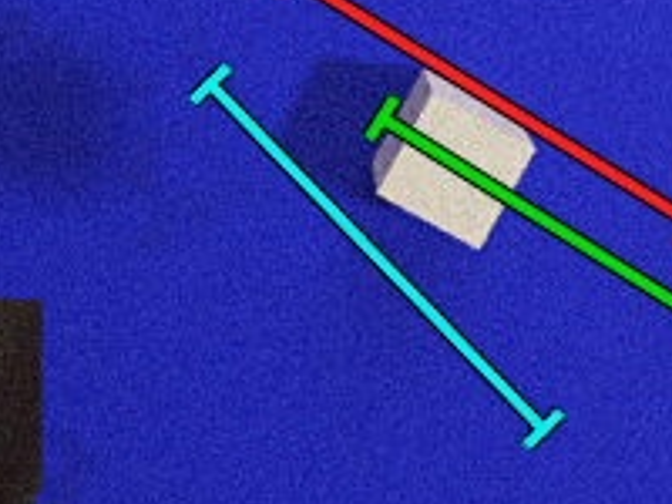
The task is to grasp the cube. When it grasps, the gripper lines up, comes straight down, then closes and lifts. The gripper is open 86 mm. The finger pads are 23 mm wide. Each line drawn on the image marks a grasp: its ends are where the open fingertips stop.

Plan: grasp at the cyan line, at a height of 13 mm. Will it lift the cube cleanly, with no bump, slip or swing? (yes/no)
no
